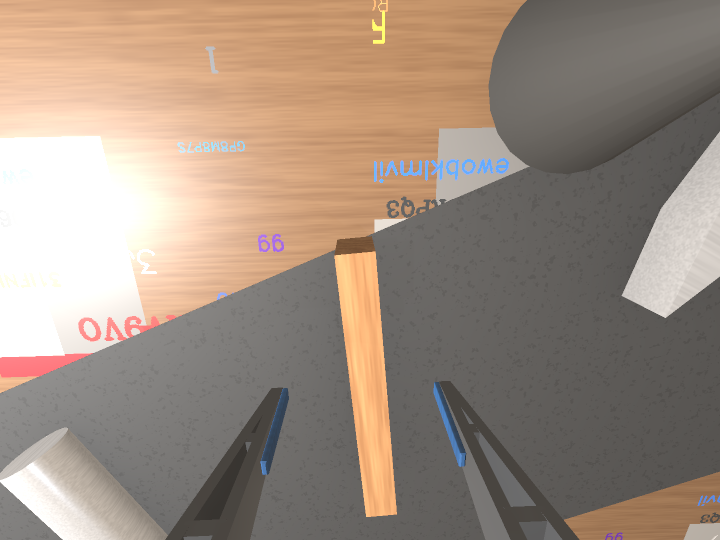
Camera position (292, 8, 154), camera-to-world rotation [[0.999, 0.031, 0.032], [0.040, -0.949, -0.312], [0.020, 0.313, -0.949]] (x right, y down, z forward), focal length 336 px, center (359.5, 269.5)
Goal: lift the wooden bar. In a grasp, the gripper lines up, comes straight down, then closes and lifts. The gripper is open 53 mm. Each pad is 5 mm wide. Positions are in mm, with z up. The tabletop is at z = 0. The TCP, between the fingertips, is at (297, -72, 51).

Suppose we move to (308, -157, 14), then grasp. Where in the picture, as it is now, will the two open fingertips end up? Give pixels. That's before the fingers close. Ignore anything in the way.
(325, 478) and (421, 474)

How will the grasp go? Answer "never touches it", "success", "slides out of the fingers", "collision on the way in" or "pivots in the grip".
success
